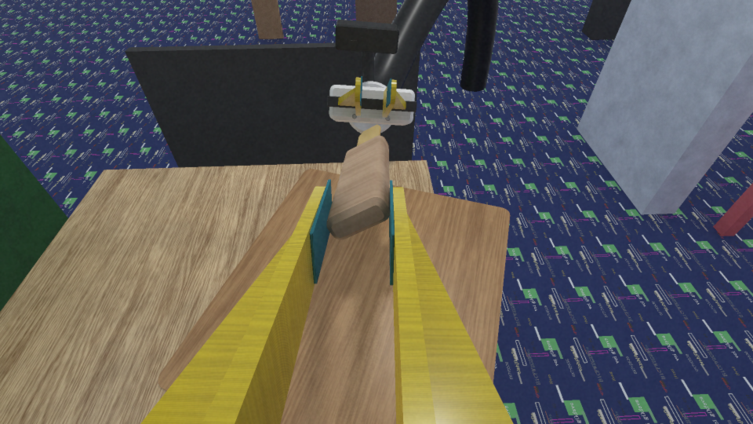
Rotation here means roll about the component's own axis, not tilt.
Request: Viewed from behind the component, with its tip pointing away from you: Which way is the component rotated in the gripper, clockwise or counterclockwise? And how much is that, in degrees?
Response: Counterclockwise, 28°

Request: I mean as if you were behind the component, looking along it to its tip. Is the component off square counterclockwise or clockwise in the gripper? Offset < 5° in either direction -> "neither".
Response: Counterclockwise

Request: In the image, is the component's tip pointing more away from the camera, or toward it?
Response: Away

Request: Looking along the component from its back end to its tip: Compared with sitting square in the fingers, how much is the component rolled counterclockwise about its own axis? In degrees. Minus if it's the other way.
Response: 28

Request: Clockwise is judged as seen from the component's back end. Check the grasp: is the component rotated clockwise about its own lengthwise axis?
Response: No
